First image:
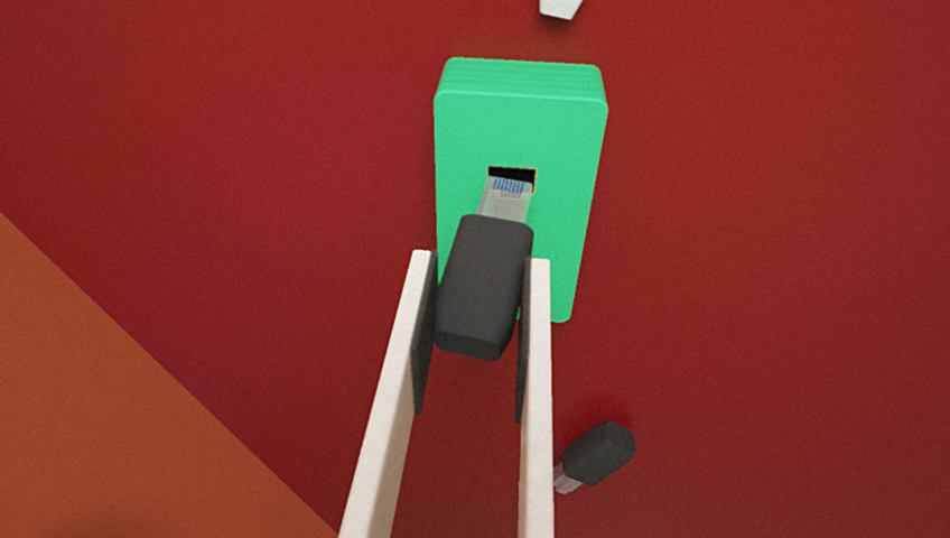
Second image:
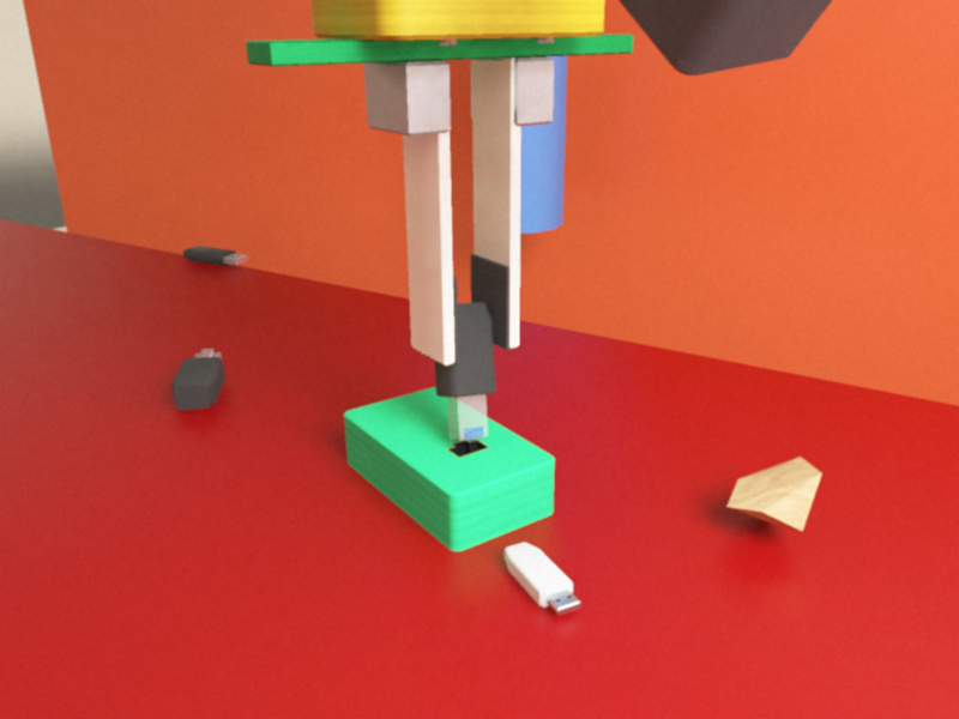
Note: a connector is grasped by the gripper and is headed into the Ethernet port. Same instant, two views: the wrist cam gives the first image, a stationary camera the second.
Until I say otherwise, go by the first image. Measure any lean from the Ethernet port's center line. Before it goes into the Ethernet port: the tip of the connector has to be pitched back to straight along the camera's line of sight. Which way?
Away from the lens
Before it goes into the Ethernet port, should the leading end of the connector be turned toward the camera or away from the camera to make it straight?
away
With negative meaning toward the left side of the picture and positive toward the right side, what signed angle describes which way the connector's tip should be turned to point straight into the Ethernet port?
-9°
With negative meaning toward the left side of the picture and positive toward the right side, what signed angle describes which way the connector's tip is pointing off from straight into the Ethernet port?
+9°
